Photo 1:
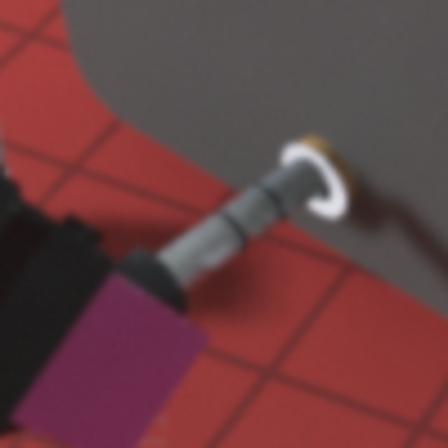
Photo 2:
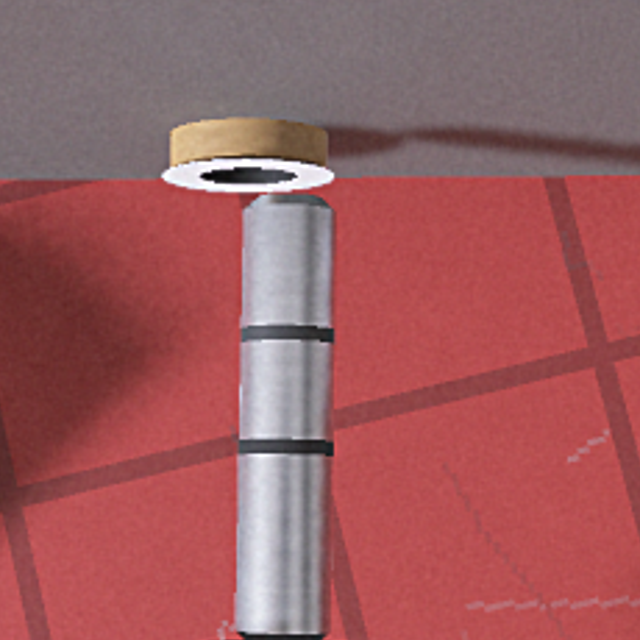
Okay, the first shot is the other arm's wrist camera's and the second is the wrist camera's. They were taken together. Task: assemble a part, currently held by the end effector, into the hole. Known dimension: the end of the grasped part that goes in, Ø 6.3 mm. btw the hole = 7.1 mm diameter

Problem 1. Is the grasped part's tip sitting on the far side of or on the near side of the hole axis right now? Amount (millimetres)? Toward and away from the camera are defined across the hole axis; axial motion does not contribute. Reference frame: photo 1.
near side, 6.2 mm

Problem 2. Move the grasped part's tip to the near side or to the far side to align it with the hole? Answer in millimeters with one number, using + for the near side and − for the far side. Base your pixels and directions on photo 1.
-6.2

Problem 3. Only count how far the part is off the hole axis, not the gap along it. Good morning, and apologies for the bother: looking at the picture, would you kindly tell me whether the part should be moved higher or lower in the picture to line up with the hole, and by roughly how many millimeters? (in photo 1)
Lower, by 1.0 mm

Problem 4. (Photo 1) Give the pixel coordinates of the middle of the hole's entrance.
(314,180)

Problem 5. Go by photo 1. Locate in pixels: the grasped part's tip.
(314,171)

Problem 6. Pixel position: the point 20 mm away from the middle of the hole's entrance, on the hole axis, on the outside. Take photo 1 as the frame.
(216,253)

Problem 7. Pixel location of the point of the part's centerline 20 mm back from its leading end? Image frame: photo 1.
(213,244)

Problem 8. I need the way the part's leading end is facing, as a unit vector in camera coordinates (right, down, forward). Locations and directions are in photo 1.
[0.60, -0.58, 0.55]

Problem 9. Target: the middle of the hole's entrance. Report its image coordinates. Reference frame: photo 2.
(248,176)

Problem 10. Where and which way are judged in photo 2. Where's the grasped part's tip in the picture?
(290,198)

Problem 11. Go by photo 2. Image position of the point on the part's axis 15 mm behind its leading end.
(286,418)

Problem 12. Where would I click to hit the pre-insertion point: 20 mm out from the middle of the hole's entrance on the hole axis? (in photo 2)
(248,456)

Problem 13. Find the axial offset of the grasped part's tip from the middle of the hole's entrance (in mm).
2.6 mm

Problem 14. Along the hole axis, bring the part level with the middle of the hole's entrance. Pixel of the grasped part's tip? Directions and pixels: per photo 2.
(290,160)

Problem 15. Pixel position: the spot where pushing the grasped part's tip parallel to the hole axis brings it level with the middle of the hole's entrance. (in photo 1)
(327,162)

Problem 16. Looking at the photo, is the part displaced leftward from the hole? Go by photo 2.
No

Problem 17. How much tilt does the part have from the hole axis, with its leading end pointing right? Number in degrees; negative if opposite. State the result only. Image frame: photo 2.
1.1

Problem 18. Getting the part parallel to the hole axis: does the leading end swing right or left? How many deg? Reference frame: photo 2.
left, 1.1°
